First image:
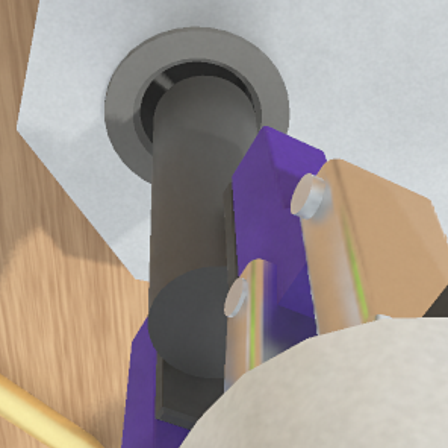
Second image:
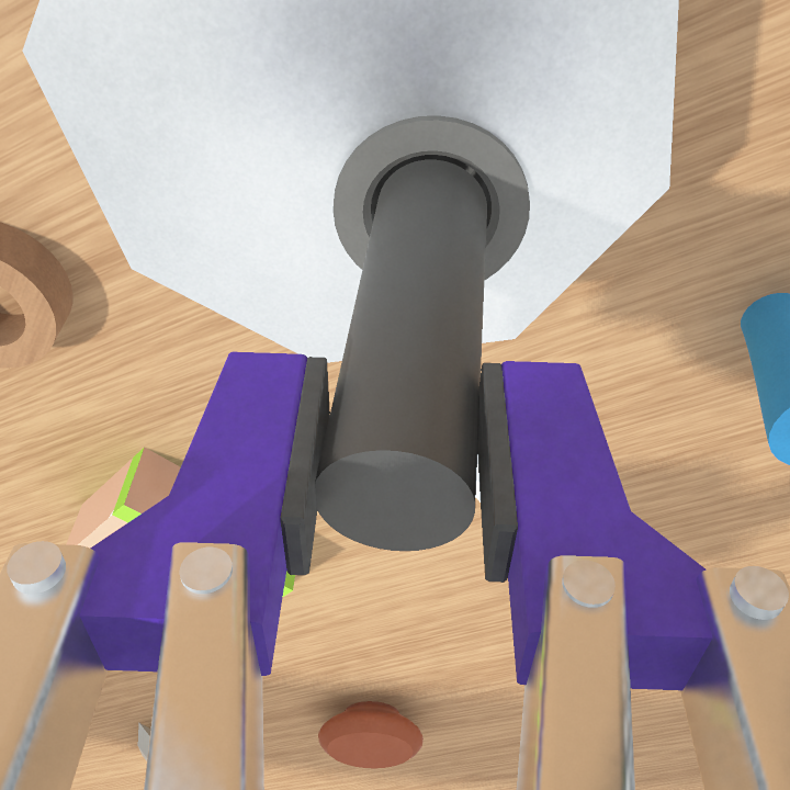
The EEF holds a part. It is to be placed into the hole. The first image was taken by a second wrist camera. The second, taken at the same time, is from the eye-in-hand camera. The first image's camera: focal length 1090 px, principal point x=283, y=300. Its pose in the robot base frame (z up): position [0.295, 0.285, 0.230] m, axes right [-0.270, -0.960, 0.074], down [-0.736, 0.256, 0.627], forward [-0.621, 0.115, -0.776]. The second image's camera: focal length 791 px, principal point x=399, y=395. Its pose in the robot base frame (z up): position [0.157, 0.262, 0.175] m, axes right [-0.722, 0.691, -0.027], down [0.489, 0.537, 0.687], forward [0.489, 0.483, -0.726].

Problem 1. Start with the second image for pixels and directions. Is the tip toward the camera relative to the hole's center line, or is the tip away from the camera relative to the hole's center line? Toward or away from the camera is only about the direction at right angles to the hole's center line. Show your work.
The second image: tip at x=432, y=210, hole at x=431, y=215
The first image: tip at x=204, y=123, hole at x=197, y=117
Let g be the gap along the axis, d the offset away from the second image's camera, and s the offset to the right in the second image
s ≈ 0.2 mm
In the second image it looks -0.8 mm out along the axis: 0.51 g + 0.86 d = -0.8
In the first image it looks 1.1 mm out along the axis: 0.49 g - 0.36 d + 0.79 s = 1.1
Solving: g = 0.9 mm, d = -1.4 mm
Final answer: toward
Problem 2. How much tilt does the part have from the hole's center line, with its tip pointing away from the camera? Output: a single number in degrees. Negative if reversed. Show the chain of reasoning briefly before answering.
Tip at x=432, y=210
50 mm back along its center line: x=402, y=433
If it were straight, that would be at x=433, y=427
The difference has a component of 6.9 px away from the camera
At about 5.83 px/mm, that's 6.9 / 5.83 = 1.2 mm
Its back end leans asin(1.2 / 50) = 1° that way, so its tip points toward the camera
Final answer: -1
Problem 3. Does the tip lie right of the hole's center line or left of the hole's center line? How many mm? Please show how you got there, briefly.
Tip at x=432, y=210, hole at x=431, y=215
Gap along the axis ≈ 0.8 mm
Pushed straight in, it lands at x=432, y=207
Its miss has a component of 1.2 px right
Scale that way ≈ 6.03 px/mm
Offset = 1.2 / 6.03 = 0.2 mm
Final answer: right, 0.2 mm
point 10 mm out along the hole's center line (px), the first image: x=198, y=146
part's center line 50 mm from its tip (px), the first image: x=214, y=279
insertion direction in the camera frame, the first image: [-0.07, -0.63, 0.78]
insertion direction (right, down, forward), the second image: [0.03, -0.69, 0.73]
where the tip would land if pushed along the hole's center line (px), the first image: x=204, y=121
